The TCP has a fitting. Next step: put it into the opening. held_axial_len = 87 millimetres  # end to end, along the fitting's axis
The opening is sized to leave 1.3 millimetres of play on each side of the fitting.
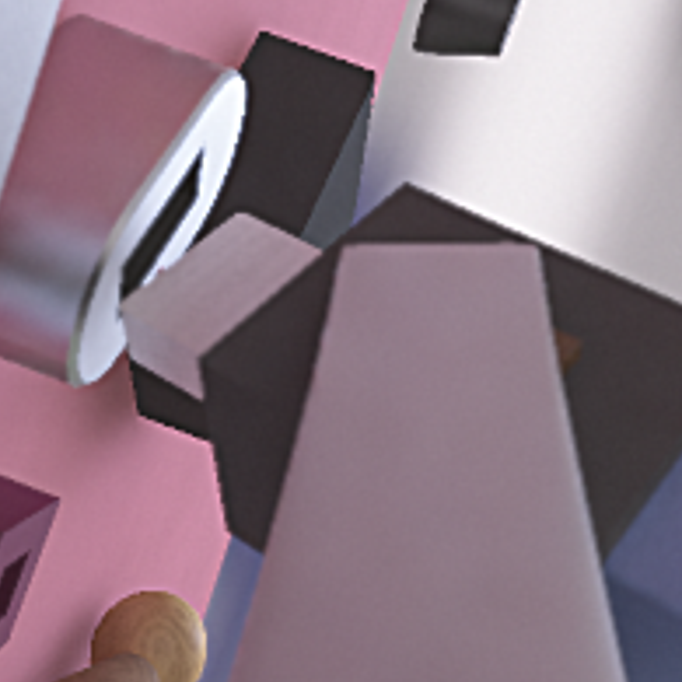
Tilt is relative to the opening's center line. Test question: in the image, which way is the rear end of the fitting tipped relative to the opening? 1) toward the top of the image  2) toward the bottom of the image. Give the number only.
2
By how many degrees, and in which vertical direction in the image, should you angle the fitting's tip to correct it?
6° down
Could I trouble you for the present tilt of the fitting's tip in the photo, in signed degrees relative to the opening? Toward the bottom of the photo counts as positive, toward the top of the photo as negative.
-6°
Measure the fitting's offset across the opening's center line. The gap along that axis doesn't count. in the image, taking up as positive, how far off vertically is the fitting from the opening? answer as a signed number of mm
-4.2 mm
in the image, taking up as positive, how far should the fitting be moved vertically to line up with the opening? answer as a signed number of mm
+4.2 mm
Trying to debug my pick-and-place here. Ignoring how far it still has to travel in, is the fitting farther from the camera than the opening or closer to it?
Closer
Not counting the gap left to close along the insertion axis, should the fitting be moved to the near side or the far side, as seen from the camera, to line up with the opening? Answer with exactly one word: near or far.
far
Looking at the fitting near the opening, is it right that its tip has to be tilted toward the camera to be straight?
Yes
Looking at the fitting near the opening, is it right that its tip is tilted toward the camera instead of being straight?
No
